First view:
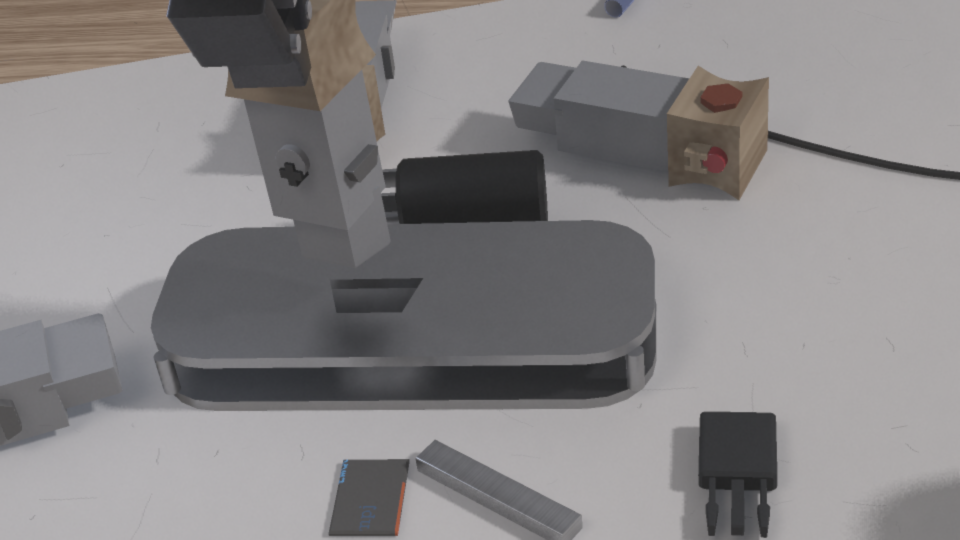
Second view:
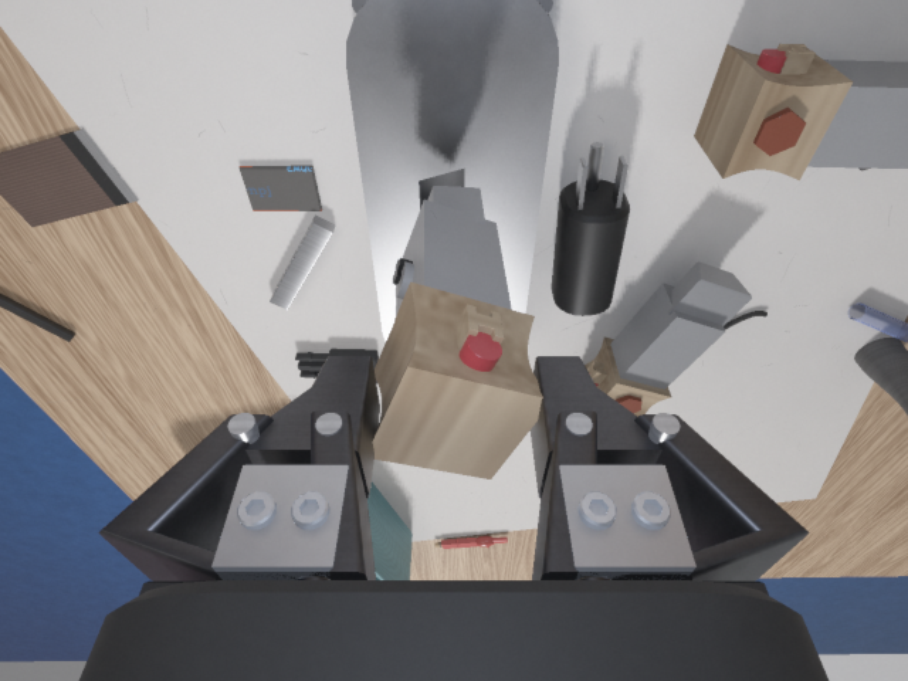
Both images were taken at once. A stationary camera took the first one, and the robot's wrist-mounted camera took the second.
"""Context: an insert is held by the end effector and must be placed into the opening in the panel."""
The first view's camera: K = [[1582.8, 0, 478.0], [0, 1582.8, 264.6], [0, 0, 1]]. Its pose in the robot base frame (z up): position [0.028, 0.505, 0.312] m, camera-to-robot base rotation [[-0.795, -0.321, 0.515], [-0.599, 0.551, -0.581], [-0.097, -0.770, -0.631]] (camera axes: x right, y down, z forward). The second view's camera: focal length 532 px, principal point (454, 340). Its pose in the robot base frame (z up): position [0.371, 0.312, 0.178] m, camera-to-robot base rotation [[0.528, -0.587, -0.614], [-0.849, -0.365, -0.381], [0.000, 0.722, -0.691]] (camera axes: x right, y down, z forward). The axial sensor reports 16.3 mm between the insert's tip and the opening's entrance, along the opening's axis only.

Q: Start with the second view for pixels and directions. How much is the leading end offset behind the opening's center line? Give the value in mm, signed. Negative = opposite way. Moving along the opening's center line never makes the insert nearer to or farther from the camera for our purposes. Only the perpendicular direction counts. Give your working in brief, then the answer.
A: The second view: leading end at (444, 215), opening at (442, 206)
The first view: leading end at (340, 250), opening at (372, 295)
Let g be the gap along the axis, d the offset away from the second view's camera, and s the offset to the right in the second view
s ≈ 0.7 mm
In the second view it looks 2.7 mm out along the axis: 0.53 g + 0.85 d = 2.7
In the first view it looks 14.3 mm out along the axis: 0.77 g - 0.19 d + 0.61 s = 14.3
Solving: g = 16.3 mm, d = -7.0 mm
=> -7.0
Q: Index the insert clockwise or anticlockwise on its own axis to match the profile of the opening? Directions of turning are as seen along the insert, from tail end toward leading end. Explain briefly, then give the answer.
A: Across its leading end, its midline runs from (424, 209) to (462, 221)
Matched to the opening, that would run from (423, 215) to (464, 215)
So it's rolled about 21° clockwise
=> Anticlockwise
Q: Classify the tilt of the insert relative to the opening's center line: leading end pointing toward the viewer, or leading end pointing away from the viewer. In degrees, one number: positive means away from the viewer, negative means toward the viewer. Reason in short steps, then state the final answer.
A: Leading end at (444, 215)
50 mm back along its center line: (449, 324)
If it were straight, that would be at (441, 330)
The difference has a component of 5.7 px toward the viewer
At about 2.93 px/mm, that's 5.7 / 2.93 = 1.9 mm
Its tail end leans asin(1.9 / 50) = 2° that way, so its leading end points away from the viewer
=> 2
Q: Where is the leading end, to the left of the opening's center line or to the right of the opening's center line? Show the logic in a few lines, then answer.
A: Leading end at (444, 215), opening at (442, 206)
Gap along the axis ≈ 16.3 mm
Pushed straight in, it lands at (444, 187)
Its miss has a component of 2.1 px to the right
Scale that way ≈ 2.99 px/mm
Offset = 2.1 / 2.99 = 0.7 mm
=> Right
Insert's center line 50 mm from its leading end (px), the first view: (306, 98)
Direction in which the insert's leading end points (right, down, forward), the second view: [-0.04, -0.70, 0.72]
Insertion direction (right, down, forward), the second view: [0.00, -0.72, 0.69]
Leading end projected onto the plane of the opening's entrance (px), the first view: (349, 293)
